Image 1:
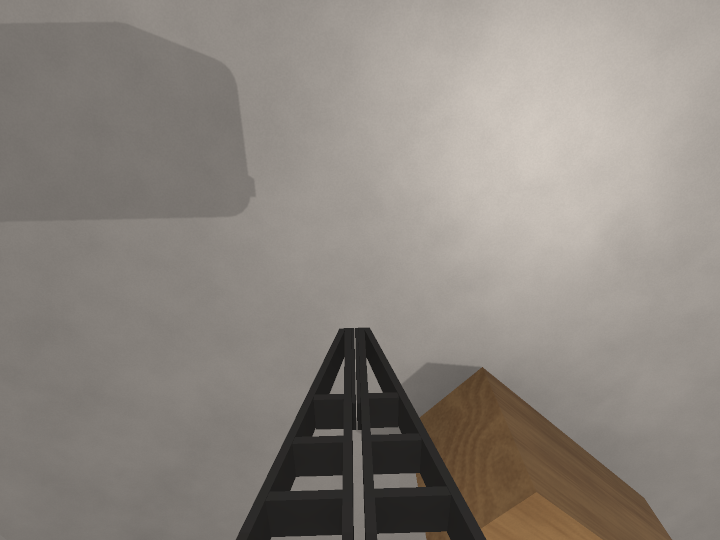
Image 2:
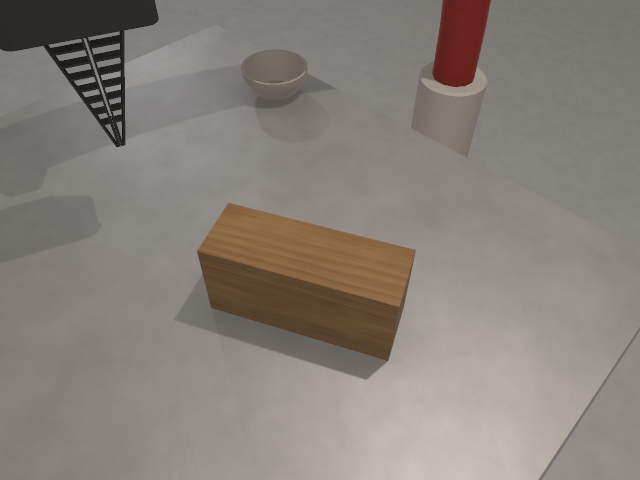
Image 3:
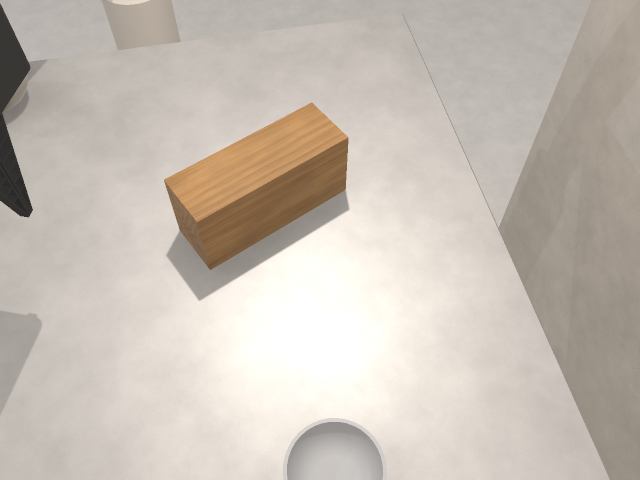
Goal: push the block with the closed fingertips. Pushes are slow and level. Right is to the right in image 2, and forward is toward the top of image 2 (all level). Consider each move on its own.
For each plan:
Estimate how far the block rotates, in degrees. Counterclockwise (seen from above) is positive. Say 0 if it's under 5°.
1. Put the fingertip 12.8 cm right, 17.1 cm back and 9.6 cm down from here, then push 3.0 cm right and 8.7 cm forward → -31
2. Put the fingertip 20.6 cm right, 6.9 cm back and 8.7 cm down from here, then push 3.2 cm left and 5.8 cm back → -24
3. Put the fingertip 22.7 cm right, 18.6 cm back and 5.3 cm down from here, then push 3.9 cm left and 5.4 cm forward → 14
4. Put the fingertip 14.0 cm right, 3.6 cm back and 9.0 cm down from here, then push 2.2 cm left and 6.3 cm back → 29
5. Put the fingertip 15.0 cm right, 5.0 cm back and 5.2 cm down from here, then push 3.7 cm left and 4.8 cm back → 27
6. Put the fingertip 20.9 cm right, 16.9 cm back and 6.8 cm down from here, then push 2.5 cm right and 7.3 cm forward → 37
